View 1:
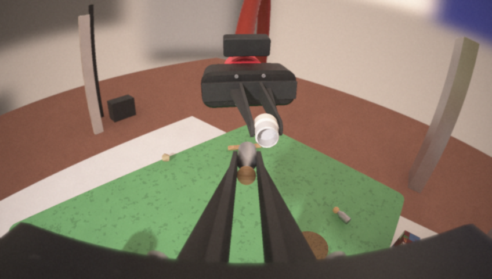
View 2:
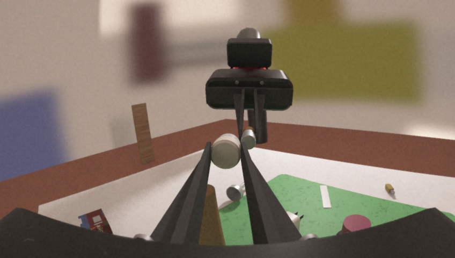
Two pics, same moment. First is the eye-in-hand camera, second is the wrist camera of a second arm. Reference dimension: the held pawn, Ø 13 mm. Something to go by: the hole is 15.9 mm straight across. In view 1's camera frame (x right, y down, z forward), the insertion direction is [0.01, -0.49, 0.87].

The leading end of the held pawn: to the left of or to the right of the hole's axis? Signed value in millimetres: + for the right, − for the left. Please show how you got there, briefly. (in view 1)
Leading end at [247, 149], hole at [267, 137]
Gap along the axis ≈ 13.4 mm
Pushed straight in, it lands at [247, 140]
Its miss has a component of 20.1 px to the left
Scale that way ≈ 1.29 px/mm
Offset = 20.1 / 1.29 = 15.6 mm
So: -15.6
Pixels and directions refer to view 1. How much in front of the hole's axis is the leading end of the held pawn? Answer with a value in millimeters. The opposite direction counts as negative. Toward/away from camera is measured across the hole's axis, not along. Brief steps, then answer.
View 1: leading end at [247, 149], hole at [267, 137]
View 2: leading end at [248, 142], hole at [228, 144]
Let g be the gap along the axis, d the offset away from view 1's camera, and s the offset to the right in view 1
s ≈ -15.5 mm
In view 1 it looks 5.8 mm out along the axis: 0.49 g + 0.87 d + 0.08 s = 5.8
In view 2 it looks 6.7 mm out along the axis: 0.32 g - 0.93 d - 0.19 s = 6.7
Solving: g = 13.4 mm, d = 0.6 mm
So: -0.6
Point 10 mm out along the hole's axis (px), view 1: [268, 144]
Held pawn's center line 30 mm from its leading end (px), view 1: [246, 174]
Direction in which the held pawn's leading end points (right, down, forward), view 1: [0.03, -0.47, 0.88]
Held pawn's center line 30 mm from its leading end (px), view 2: [248, 132]
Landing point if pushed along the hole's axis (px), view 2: [248, 147]
